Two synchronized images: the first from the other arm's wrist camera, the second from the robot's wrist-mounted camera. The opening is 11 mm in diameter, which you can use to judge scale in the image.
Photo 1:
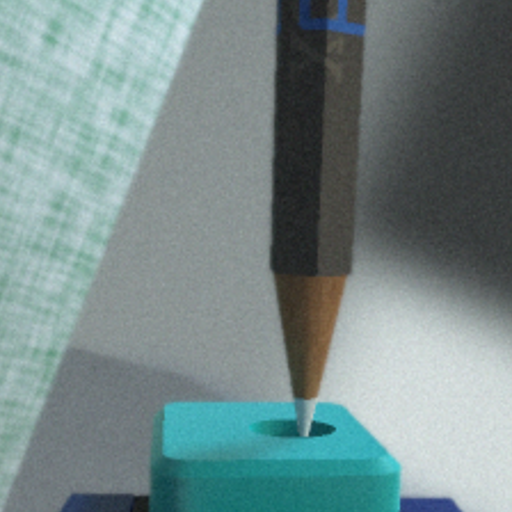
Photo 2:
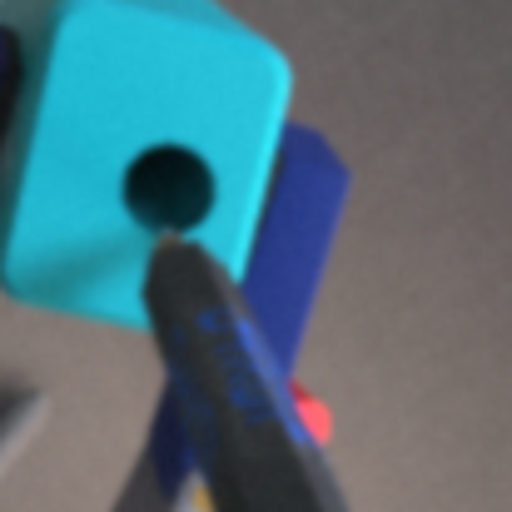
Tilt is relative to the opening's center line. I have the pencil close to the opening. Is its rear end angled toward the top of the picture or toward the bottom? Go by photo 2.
Bottom
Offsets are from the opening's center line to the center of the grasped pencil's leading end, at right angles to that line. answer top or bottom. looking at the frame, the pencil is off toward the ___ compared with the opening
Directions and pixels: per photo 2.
bottom
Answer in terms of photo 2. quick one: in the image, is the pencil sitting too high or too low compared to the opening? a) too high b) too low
b
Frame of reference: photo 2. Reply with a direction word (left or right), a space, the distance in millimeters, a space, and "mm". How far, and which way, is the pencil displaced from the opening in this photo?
left 1 mm
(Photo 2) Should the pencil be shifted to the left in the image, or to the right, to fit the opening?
It should be shifted to the right.
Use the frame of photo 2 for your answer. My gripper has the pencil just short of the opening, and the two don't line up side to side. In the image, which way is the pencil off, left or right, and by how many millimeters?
Left, 1 mm
